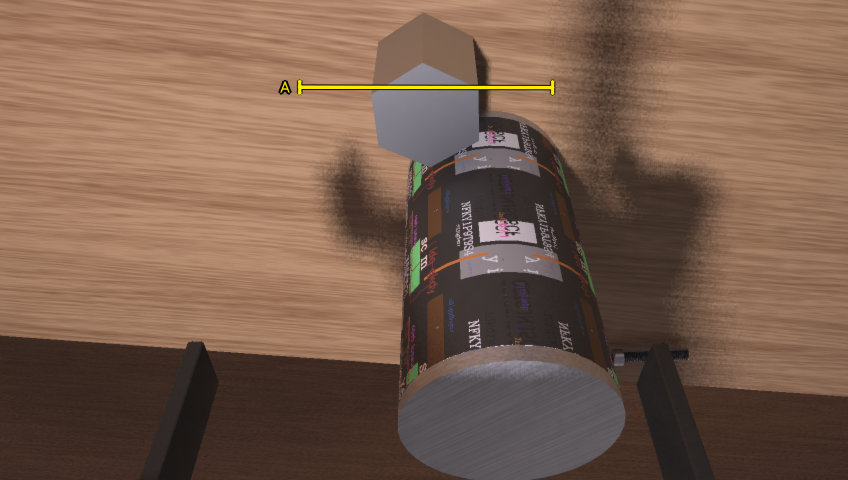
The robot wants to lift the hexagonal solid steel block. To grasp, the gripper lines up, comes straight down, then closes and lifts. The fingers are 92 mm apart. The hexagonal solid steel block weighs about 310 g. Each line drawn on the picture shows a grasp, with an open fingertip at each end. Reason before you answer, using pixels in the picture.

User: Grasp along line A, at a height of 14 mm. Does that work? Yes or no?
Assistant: Open fingertips: (299, 87) and (552, 87)
Way in: clear.
The fingers overlap it by 24 mm from their tips.
Width at the pads: 35 mm
Once gripped, the pads press on it head-on.
Weight: about 310 g
Center of mass: (426, 89), 2 mm horizontally from the middle of where it's gripped
The pads can hold that.
Answer: Yes
